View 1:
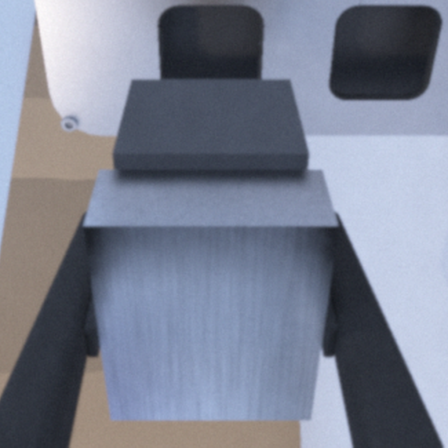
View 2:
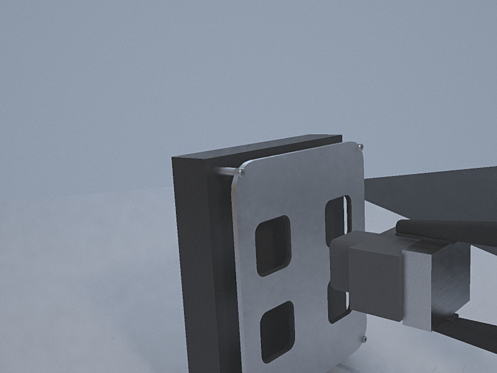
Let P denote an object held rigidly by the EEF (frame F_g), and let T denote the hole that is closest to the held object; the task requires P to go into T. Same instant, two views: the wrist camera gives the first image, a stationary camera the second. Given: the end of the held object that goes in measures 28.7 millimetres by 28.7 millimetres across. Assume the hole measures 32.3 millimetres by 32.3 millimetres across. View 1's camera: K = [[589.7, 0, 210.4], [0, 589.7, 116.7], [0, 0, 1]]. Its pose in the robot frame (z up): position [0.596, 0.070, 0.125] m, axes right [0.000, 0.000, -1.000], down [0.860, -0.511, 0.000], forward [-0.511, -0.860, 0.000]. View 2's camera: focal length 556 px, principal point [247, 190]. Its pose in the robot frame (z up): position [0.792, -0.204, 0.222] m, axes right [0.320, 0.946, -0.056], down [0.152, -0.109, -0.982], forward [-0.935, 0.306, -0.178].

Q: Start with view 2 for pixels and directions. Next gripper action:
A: It's lined up and straight, so push it straight in.

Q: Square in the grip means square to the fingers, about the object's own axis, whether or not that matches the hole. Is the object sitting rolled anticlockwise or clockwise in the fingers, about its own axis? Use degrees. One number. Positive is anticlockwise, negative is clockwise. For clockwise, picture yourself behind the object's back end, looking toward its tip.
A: 0

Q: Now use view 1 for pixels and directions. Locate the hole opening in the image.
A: [210, 55]

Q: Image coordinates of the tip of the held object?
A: [210, 136]

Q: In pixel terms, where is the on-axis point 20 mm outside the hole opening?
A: [210, 82]

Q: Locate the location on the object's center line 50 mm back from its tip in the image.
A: [210, 282]

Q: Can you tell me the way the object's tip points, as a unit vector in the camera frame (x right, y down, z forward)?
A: [0.00, -0.50, 0.86]

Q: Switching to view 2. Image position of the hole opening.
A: [274, 245]

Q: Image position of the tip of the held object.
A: [343, 258]

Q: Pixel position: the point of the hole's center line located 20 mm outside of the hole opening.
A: [299, 250]

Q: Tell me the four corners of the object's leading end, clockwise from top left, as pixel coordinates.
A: [329, 240], [355, 229], [356, 275], [330, 289]

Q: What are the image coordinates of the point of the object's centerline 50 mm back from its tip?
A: [429, 274]

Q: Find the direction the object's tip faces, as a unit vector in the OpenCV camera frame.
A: [-0.74, -0.08, 0.67]

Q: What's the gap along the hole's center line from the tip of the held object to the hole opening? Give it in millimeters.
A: 50.5 mm

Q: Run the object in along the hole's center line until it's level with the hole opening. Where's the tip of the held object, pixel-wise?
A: [274, 245]

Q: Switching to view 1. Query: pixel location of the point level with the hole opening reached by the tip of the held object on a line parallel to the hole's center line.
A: [210, 55]
